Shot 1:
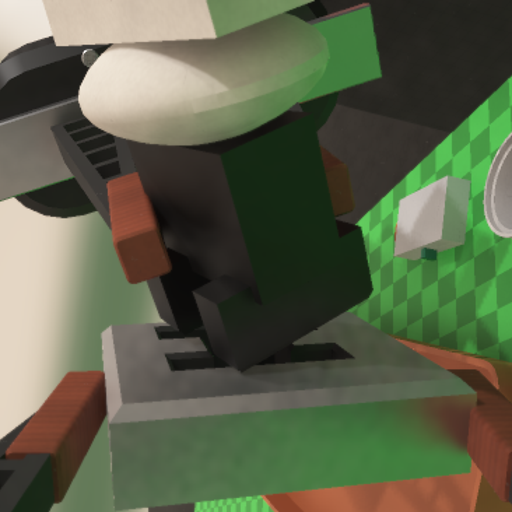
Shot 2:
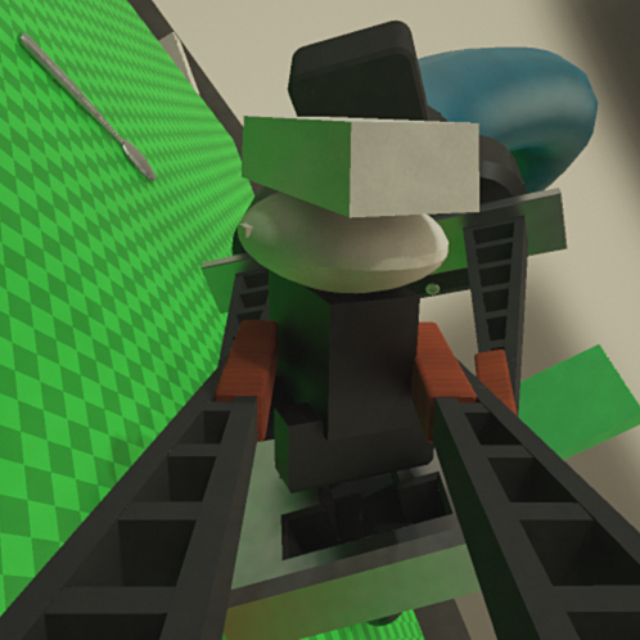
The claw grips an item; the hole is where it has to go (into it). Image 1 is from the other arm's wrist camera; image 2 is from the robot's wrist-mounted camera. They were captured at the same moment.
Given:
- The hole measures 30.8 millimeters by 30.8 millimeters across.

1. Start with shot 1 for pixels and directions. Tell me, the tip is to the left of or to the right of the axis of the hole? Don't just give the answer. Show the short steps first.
Tip at (263, 311), hole at (245, 341)
Gap along the axis ≈ 6.5 mm
Pushed straight in, it lands at (263, 344)
Its miss has a component of 17.5 px to the right
Scale that way ≈ 5.19 px/mm
Offset = 17.5 / 5.19 = 3.4 mm
Answer: Right
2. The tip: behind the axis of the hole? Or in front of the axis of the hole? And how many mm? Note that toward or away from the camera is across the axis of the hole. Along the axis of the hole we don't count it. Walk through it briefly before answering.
Shot 1: tip at (263, 311), hole at (245, 341)
Shot 2: tip at (333, 444), hole at (356, 475)
Let g be the gap along the axis, d the offset away from shot 1's camera, and s the offset to the right in shot 1
s ≈ 3.4 mm
In shot 1 it looks 5.6 mm out along the axis: 0.97 g + 0.26 d = 5.6
In shot 2 it looks 7.3 mm out along the axis: 0.73 g - 0.65 d + 0.23 s = 7.3
Solving: g = 6.5 mm, d = -2.7 mm
Answer: 2.7 mm in front
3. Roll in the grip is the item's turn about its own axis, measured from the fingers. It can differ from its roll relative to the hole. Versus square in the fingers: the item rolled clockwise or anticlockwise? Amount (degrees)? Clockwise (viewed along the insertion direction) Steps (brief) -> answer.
Across its tip, its midline runs from (201, 346) to (321, 278)
Square in the fingers, that would run from (192, 335) to (333, 287)
So it's rolled about 21° anticlockwise
Answer: 21° anticlockwise
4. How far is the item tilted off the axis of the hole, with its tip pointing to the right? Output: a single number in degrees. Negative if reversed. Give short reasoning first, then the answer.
Tip at (263, 311)
50 mm back along its center line: (183, 32)
If it were straight, that would be at (263, 21)
The difference has a component of 76.8 px to the left
At about 6.22 px/mm, that's 76.8 / 6.22 = 12.3 mm
Its rear end leans asin(12.3 / 50) = 14° that way, so its tip points to the right
Answer: 14
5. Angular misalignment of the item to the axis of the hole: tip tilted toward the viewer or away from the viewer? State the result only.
Away
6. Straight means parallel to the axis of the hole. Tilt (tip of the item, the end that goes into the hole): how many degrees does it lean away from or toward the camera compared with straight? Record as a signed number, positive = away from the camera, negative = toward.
16°
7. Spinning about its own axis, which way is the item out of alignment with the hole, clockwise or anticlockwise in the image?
It's out anticlockwise.
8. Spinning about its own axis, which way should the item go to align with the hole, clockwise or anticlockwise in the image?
It should go clockwise.
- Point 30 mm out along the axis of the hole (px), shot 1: (244, 182)
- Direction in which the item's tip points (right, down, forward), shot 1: [0.26, 0.82, 0.51]
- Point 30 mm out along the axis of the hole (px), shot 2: (314, 359)
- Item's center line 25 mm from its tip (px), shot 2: (336, 329)
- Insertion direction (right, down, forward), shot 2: [0.27, 0.82, 0.50]
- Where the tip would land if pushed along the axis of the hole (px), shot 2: (341, 466)
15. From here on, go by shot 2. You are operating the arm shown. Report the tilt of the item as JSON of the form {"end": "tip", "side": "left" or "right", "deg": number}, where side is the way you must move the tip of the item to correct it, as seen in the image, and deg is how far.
{"end": "tip", "side": "right", "deg": 19}
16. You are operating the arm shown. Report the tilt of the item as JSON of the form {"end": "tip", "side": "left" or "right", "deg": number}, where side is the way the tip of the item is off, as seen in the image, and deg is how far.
{"end": "tip", "side": "left", "deg": 19}
